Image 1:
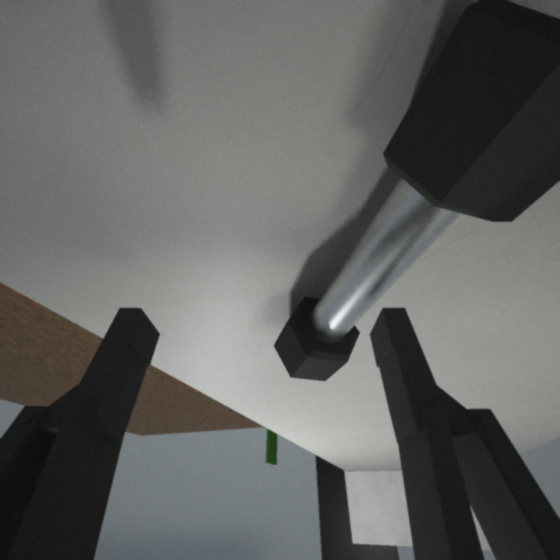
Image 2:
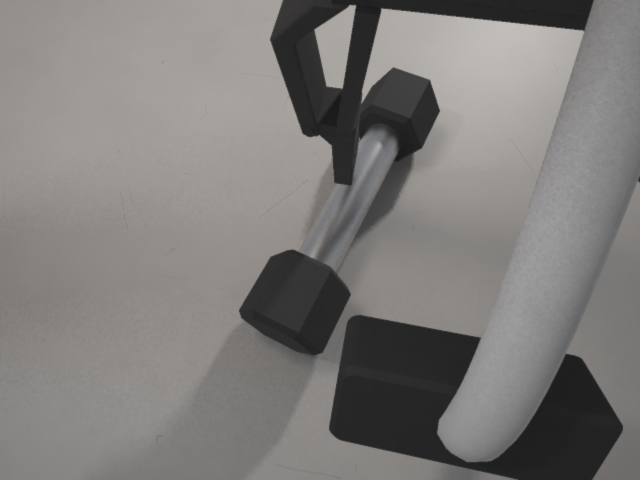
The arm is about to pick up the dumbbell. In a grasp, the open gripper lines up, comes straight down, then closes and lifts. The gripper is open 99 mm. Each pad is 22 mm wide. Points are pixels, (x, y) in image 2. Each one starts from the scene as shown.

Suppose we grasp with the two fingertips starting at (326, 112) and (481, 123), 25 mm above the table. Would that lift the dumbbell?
No

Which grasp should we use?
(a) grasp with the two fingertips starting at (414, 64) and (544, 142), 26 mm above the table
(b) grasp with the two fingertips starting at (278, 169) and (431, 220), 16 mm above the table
(b)

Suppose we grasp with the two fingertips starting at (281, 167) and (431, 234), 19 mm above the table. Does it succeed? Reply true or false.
true

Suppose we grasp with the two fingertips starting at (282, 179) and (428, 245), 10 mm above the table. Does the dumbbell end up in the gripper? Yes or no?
Yes
